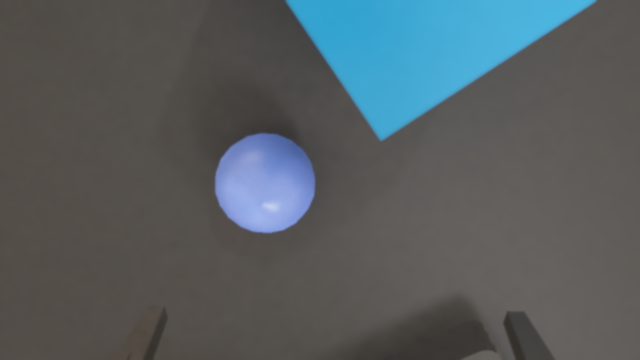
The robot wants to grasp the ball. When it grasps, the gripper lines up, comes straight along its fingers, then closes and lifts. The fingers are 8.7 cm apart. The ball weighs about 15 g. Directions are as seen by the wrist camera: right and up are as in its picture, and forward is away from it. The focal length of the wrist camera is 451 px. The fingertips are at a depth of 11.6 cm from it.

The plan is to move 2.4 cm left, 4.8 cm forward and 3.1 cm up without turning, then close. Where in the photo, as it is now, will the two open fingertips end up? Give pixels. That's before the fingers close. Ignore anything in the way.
[146, 189] and [384, 191]

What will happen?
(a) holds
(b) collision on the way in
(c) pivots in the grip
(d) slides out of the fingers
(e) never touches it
a

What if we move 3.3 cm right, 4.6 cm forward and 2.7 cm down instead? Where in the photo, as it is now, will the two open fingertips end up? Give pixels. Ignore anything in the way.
[299, 348] and [542, 353]
